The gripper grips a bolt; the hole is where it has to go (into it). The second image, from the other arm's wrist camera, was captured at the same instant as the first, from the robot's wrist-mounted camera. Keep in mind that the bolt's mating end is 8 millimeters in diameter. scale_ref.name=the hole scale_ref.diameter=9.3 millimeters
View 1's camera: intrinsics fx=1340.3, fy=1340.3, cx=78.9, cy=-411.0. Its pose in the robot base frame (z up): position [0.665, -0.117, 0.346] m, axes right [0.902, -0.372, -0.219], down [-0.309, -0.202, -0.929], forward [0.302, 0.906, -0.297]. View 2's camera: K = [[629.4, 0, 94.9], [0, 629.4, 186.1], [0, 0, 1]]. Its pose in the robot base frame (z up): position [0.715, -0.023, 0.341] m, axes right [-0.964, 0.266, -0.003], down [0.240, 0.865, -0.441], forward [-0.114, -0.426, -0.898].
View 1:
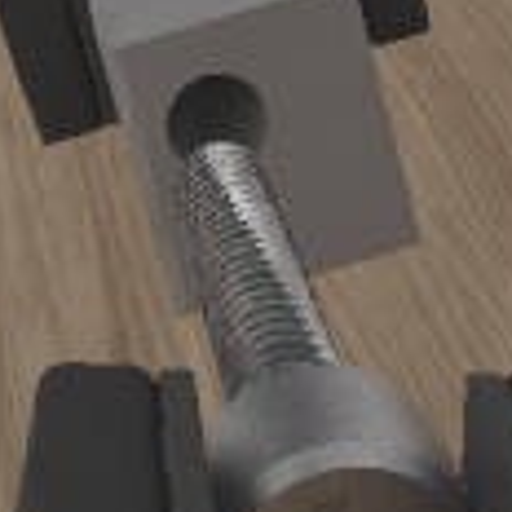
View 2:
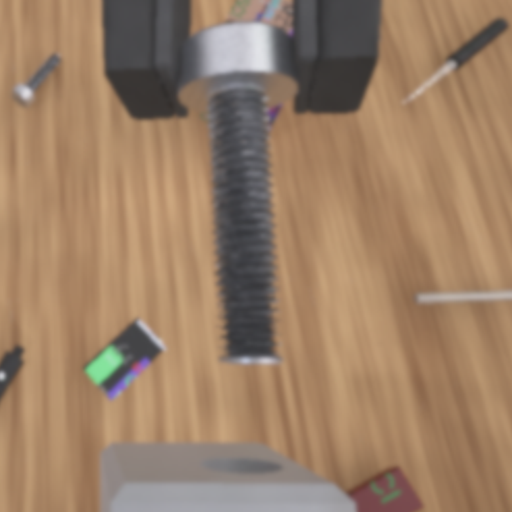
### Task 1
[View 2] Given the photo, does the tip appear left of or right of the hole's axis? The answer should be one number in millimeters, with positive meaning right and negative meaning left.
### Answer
+1.6
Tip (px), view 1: (220, 185)
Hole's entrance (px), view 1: (217, 123)
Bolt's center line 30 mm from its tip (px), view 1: (304, 444)
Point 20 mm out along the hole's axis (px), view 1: (261, 247)
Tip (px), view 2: (250, 362)
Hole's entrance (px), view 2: (240, 465)
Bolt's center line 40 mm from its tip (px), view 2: (234, 51)
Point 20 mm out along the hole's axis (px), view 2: (232, 289)
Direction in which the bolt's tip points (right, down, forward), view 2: [-0.01, 0.97, -0.24]
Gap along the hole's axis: 11.4 mm
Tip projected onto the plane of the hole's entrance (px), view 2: (255, 466)
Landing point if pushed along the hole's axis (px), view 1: (199, 121)
